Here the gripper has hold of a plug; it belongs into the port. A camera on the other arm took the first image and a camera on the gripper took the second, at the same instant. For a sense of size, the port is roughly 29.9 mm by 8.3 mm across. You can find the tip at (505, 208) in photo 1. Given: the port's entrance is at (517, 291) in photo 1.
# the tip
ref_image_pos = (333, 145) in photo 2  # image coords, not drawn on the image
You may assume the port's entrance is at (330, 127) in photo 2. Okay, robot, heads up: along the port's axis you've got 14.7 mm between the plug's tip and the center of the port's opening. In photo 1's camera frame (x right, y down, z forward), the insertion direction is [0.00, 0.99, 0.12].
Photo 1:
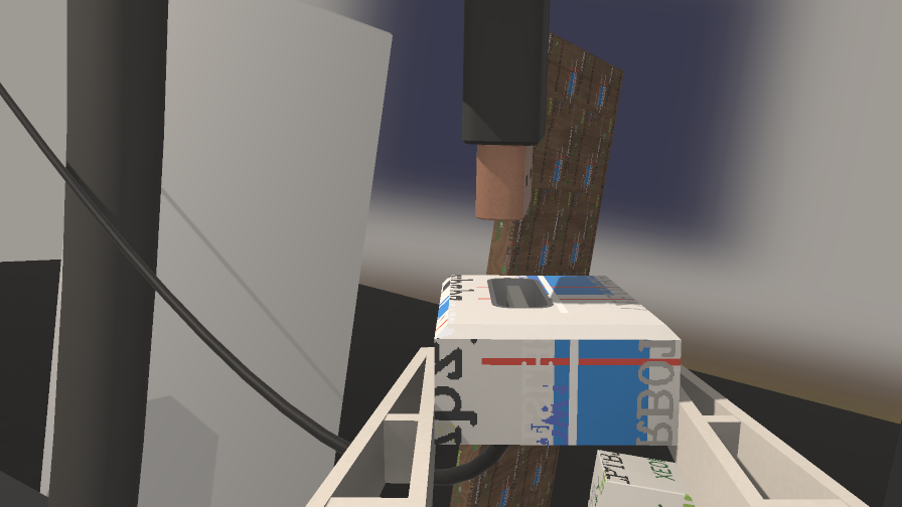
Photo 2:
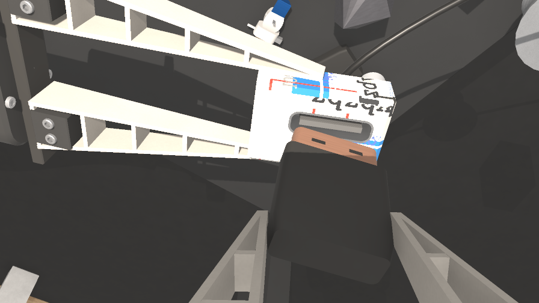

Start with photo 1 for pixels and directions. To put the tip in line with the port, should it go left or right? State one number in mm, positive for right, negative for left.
2

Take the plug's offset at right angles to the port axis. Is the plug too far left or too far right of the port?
left

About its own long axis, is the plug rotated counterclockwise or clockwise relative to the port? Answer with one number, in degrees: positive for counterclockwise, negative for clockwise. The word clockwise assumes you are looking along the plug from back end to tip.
-8

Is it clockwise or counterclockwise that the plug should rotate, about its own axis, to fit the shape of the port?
Counterclockwise

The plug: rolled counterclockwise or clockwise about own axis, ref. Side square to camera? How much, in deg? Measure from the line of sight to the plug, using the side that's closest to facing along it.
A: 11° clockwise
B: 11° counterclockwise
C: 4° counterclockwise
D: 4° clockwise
D

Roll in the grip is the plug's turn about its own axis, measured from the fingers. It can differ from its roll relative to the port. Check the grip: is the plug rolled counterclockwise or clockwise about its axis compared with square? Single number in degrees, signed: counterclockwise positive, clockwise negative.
-15

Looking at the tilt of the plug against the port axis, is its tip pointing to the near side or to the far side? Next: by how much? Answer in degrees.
4° to the far side

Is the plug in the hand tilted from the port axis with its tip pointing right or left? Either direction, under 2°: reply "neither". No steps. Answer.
neither
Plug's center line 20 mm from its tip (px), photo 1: (508, 91)
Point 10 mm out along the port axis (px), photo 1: (517, 235)
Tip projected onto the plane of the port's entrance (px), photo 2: (332, 122)
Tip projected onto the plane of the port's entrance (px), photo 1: (504, 291)
